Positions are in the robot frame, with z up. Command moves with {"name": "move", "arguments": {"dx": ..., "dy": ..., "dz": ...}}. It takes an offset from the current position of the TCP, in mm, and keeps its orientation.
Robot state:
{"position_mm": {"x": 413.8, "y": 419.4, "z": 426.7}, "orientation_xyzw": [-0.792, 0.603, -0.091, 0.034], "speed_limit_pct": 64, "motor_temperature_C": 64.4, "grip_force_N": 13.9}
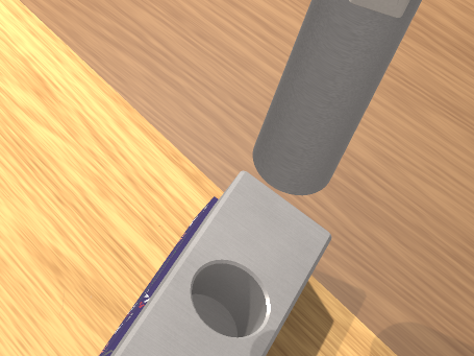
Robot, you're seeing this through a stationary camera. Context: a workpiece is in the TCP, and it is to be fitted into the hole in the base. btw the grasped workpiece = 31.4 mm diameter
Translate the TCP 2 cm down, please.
{"name": "move", "arguments": {"dx": 0.0, "dy": 0.0, "dz": -20.0}}
